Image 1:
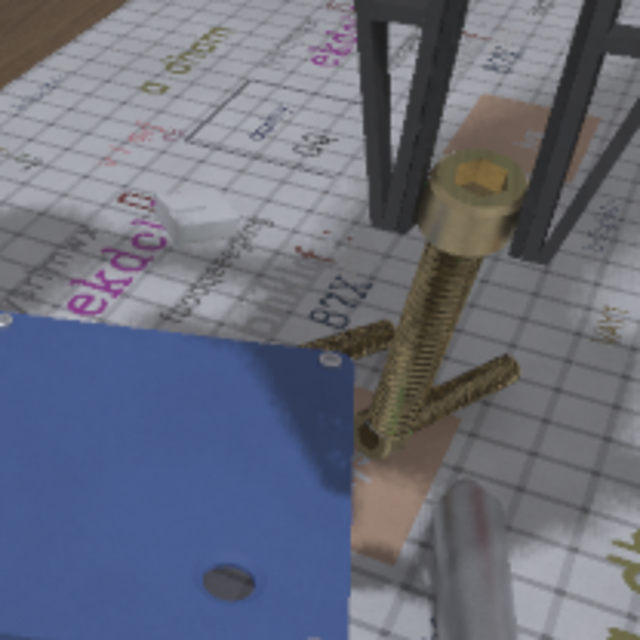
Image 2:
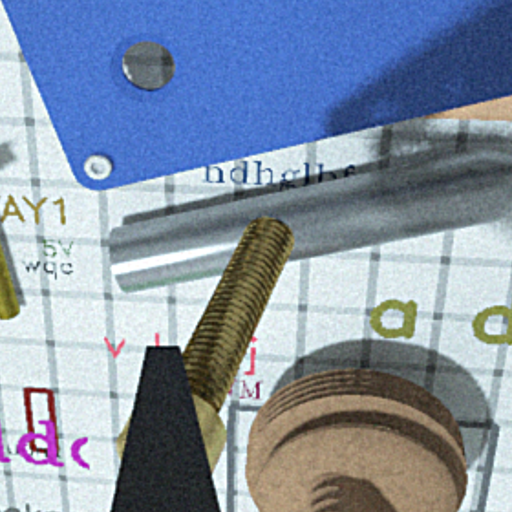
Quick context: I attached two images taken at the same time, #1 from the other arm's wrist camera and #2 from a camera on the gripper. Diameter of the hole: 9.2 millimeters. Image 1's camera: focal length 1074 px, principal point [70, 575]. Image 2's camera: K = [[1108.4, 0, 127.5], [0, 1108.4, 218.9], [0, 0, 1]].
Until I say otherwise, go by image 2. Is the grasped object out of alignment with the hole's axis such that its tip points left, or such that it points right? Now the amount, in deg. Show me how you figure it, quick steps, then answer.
Tip at [270, 235]
30 mm back along its center line: [209, 364]
If it were straight, that would be at [260, 357]
The difference has a component of 48.0 px left
At about 7.57 px/mm, that's 48.0 / 7.57 = 6.3 mm
Its tail end leans asin(6.3 / 30) = 12° that way, so its tip points right
Answer: right, 12°
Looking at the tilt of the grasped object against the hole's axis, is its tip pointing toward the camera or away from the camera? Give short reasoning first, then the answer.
If it were straight, the grasped object would be seen about 32° from end-on
It's seen about 39° from end-on
Its tail end leans 39 - 32 = 7° away from the camera, so its tip points toward the camera
Answer: toward
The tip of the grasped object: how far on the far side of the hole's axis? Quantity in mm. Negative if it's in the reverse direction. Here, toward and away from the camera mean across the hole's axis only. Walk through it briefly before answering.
Image 2: tip at [270, 235], hole at [147, 69]
Image 1: tip at [391, 421], hole at [229, 577]
Let g be the gap along the axis, d the offset away from image 2's camera, and s the offset to the right in image 2
s ≈ 24.6 mm
In image 2 it looks 18.1 mm out along the axis: 0.43 g + 0.89 d - 0.14 s = 18.1
In image 1 it looks 29.7 mm out along the axis: 0.7 g - 0.31 d + 0.65 s = 29.7
Solving: g = 25.0 mm, d = 12.1 mm
Answer: 12.1
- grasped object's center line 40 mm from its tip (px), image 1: [461, 231]
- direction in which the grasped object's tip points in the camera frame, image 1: [0.03, 0.50, 0.87]
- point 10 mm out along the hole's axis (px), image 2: [139, 94]
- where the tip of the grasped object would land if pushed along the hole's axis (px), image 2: [276, 158]
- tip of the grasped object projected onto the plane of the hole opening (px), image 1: [359, 531]
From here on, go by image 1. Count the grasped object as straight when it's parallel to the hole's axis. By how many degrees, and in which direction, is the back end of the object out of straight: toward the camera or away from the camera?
14°, toward the camera
